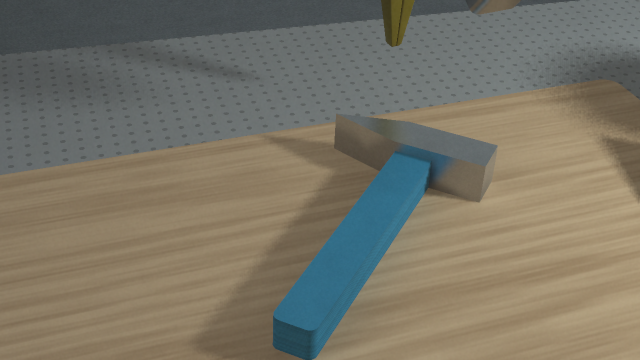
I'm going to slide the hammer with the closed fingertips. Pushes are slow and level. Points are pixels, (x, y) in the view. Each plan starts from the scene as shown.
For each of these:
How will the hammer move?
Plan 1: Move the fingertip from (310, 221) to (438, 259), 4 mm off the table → It slides, and turns counterclockwise by about 35° (seen from above).
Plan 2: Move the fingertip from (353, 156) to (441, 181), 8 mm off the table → It slides, and turns counterclockwise by about 15° (seen from above).
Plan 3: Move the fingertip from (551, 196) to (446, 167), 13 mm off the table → It slides along with almost no turn.
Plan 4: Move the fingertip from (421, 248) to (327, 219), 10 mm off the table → It slides, and turns clockwise by about 25° (seen from above).
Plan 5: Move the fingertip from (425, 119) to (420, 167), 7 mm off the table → It slides along with almost no turn.
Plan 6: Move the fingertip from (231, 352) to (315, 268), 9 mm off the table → It slides along with almost no turn.
